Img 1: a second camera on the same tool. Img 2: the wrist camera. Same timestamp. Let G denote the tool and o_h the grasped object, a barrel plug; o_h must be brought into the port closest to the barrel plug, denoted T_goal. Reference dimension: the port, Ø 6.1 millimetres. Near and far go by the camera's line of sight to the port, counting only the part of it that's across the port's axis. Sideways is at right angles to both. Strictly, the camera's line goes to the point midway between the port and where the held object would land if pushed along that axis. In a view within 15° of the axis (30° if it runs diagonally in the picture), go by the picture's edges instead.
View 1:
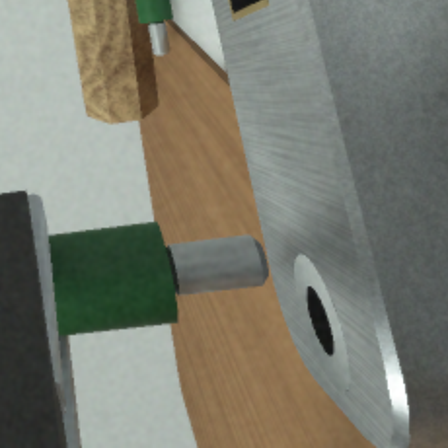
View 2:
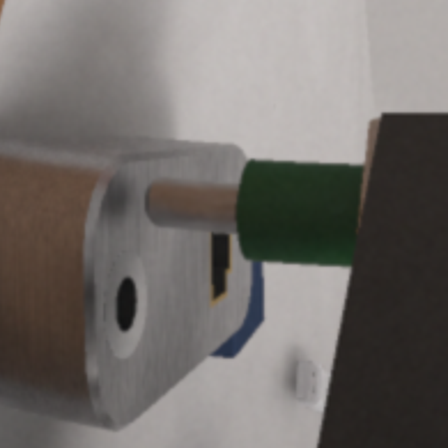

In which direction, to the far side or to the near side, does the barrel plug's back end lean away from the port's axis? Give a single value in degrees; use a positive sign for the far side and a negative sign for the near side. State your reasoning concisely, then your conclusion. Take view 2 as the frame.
Tip at [150, 200]
20 mm back along its center line: [336, 214]
If it were straight, that would be at [336, 214]
The difference has a component of 0.0 px to the near side
At about 1.57 px/mm, that's 0.0 / 1.57 = 0.0 mm
Its back end leans asin(0.0 / 20) = 0° that way
=> 0
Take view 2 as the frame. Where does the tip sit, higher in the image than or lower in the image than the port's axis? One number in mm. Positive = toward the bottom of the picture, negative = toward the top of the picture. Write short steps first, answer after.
Tip at [150, 200], port at [126, 304]
Gap along the axis ≈ 1.6 mm
Pushed straight in, it lands at [137, 199]
Its miss has a component of 106.0 px toward the top of the picture
Scale that way ≈ 9.18 px/mm
Offset = 106.0 / 9.18 = 11.5 mm
=> -11.5
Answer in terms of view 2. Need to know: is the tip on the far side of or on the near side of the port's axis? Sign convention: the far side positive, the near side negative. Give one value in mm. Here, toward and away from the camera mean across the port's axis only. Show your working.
View 2: tip at [150, 200], port at [126, 304]
View 1: tip at [262, 258], port at [319, 320]
Let g be the gap along the axis, d the offset away from view 2's camera, and s the offset downward in view 2
s ≈ -11.6 mm
In view 2 it looks 1.6 mm out along the axis: 0.93 g + 0.37 d + 0.02 s = 1.6
In view 1 it looks -6.7 mm across the axis (down is positive): -0.87 d + 0.5 s = -6.7
Solving: g = 1.6 mm, d = 1.0 mm
=> 1.0
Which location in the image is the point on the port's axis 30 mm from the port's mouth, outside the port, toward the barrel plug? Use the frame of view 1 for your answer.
[16, 353]
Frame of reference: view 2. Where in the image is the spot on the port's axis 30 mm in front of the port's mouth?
[417, 328]
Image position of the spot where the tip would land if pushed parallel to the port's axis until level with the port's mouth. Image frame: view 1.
[276, 257]
